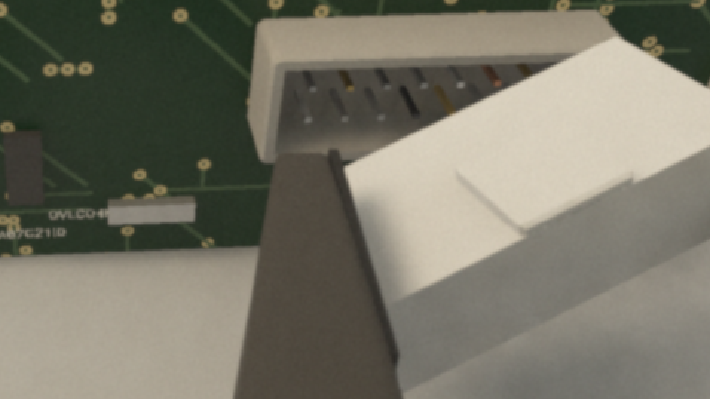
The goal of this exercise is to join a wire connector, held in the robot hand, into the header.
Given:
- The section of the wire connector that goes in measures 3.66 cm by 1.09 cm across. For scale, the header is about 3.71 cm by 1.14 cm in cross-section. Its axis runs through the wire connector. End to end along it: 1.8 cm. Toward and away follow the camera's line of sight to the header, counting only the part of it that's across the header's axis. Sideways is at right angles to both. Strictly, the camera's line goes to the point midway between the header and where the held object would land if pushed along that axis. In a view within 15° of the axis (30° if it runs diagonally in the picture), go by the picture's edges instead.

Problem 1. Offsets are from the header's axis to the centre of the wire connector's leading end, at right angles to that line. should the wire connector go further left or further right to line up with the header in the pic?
further right
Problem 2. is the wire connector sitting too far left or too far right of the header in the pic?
too far left
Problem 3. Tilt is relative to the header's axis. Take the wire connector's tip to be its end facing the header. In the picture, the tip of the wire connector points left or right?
left
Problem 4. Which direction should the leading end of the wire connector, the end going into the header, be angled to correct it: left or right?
right
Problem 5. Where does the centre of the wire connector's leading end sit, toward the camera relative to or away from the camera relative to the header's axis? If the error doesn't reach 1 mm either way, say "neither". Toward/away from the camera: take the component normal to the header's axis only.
toward
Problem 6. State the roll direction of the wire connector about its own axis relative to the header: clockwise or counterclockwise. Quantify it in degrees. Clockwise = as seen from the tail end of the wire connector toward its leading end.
counterclockwise, 19 deg
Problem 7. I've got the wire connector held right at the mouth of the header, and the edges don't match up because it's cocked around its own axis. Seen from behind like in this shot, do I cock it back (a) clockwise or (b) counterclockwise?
a
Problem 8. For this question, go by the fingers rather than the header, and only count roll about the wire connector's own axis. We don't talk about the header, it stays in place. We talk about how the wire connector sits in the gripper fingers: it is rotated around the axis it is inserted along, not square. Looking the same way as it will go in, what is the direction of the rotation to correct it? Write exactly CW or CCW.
CW
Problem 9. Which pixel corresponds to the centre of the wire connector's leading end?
[461, 152]
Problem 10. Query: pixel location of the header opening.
[443, 108]
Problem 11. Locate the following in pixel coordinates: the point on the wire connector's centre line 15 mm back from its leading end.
[558, 235]
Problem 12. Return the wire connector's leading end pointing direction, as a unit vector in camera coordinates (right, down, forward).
[-0.29, -0.48, 0.83]
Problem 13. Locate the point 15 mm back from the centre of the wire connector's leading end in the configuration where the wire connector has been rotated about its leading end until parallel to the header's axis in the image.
[519, 253]
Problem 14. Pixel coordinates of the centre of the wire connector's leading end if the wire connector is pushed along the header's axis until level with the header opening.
[430, 98]
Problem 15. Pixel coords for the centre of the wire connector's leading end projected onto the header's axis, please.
[475, 162]
